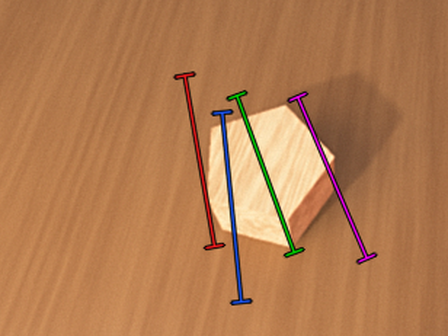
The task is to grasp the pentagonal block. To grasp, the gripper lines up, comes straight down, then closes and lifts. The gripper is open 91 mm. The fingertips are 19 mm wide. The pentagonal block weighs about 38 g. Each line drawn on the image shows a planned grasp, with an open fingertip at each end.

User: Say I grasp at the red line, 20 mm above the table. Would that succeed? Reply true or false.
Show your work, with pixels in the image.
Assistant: Open fingertips: (184, 75) and (214, 246)
Way in: clear.
The fingers overlap it by 12 mm from their tips.
They meet a corner or a slope.
That's too steep for friction to hold.
Answer: false
